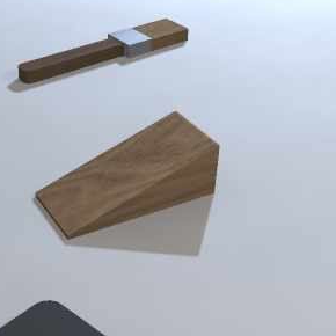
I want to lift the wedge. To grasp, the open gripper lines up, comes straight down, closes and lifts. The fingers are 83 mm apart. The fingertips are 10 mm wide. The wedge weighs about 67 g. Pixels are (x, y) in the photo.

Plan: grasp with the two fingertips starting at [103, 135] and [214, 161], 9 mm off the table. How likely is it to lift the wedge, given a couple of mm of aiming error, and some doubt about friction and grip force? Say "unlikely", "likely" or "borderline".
unlikely
